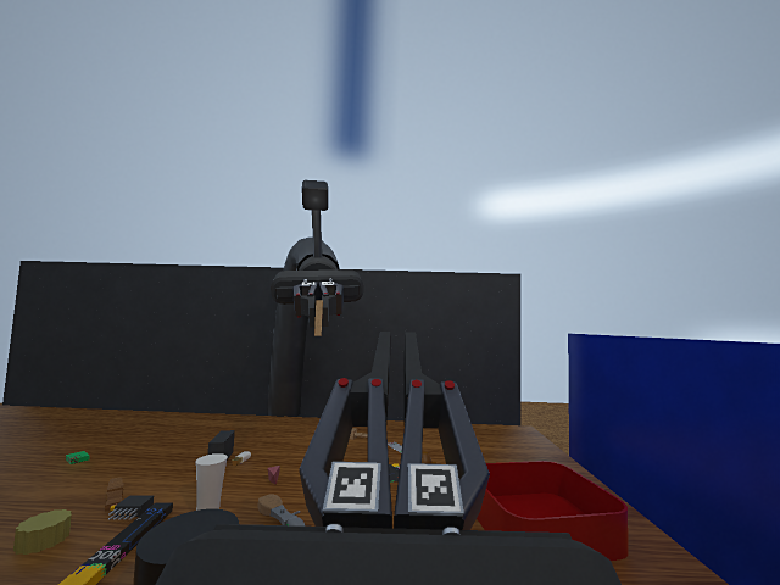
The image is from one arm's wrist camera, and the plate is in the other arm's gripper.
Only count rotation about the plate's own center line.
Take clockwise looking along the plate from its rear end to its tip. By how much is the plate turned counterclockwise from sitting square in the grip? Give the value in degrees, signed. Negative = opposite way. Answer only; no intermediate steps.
4.9
